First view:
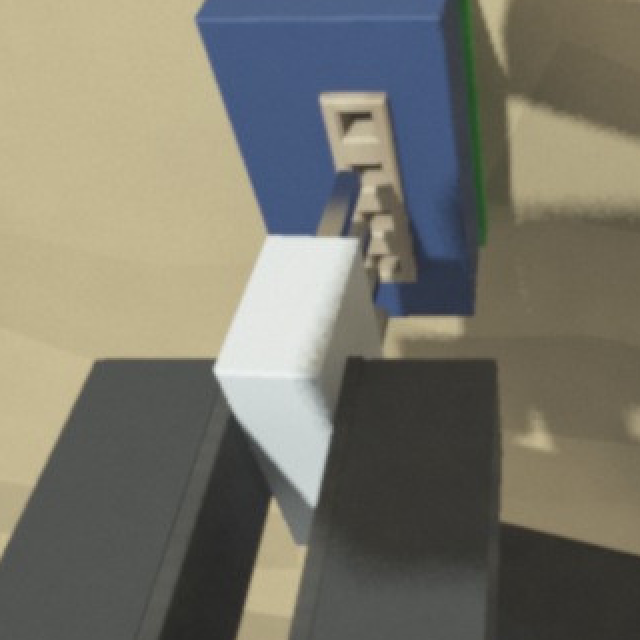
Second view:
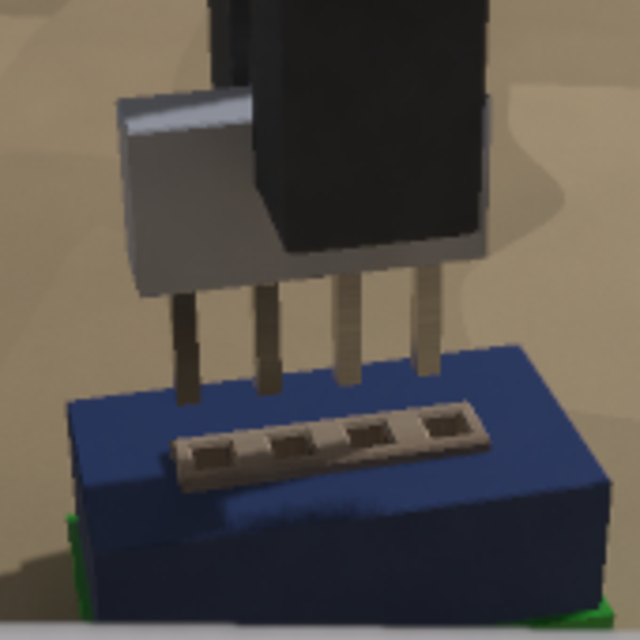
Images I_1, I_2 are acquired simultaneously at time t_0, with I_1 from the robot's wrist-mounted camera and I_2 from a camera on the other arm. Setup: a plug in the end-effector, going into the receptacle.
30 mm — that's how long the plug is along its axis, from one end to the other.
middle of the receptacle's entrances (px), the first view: (372, 201)
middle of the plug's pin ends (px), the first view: (366, 251)
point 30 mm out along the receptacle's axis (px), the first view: (329, 401)
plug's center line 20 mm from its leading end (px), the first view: (329, 386)
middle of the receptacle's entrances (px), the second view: (329, 438)
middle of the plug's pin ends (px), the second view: (307, 384)
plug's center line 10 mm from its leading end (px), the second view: (305, 294)
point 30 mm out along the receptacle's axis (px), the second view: (328, 169)
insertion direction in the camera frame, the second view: [0.04, 0.87, 0.48]
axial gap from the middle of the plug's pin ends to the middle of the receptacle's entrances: 6.8 mm
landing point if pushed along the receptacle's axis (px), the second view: (308, 440)
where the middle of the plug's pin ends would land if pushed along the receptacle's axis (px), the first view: (374, 213)

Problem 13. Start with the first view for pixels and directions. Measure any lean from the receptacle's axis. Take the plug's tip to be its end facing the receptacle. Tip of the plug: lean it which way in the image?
Left

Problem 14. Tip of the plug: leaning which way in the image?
Right

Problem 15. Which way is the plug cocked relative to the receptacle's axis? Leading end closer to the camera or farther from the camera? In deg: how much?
0.8 degrees closer

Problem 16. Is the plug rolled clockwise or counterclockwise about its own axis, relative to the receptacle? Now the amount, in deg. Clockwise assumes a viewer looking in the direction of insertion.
0.7 degrees clockwise

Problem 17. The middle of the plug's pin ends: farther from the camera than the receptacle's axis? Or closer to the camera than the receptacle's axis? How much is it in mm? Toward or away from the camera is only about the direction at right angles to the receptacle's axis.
2.1 mm farther

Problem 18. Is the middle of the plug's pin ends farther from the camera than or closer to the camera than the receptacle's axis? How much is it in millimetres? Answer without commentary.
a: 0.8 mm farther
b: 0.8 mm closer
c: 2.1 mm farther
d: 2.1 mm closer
c
